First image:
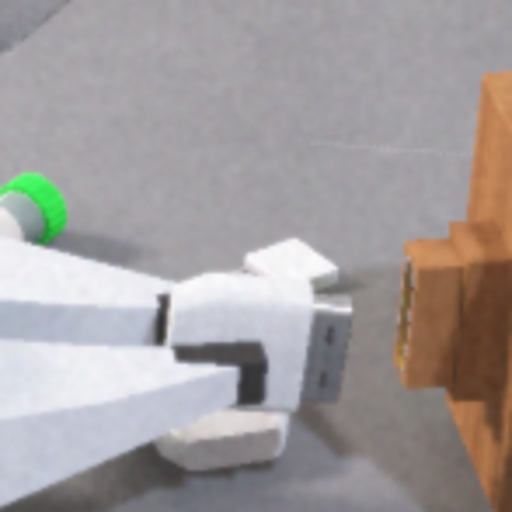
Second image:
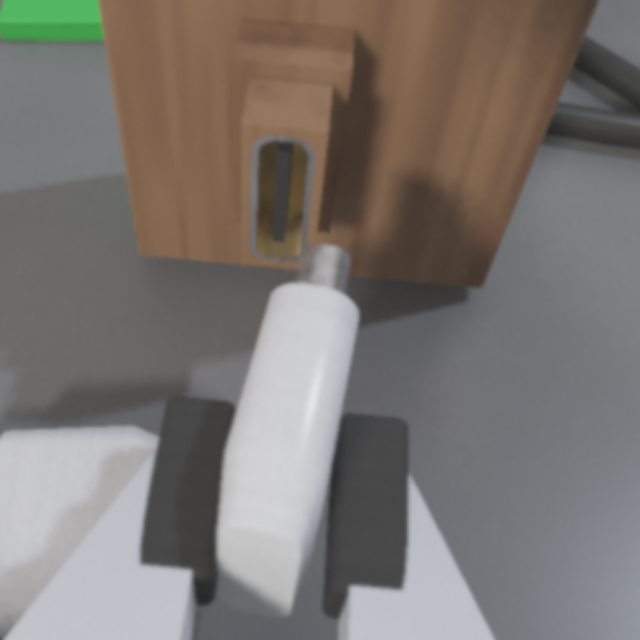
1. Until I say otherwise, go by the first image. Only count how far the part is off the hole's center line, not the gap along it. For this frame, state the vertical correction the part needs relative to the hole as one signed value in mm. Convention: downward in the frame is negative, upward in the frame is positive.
+5.5 mm
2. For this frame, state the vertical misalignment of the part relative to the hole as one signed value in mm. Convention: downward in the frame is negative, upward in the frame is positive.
-5.5 mm
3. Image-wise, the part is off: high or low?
Low
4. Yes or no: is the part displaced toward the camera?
Yes
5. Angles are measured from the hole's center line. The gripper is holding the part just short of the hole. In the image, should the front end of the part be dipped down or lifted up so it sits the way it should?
up
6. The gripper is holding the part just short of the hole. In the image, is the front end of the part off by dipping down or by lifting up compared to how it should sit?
down
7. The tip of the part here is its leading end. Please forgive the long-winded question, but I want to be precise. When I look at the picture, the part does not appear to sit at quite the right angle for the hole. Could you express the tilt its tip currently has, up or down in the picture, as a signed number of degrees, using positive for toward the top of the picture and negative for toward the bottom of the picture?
-7°
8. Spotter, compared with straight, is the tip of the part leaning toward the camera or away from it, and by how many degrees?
Toward the camera, 4°
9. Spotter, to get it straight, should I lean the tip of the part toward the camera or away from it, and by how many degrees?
Away from the camera, 4°
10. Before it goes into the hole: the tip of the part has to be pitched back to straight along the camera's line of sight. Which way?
Away from the lens
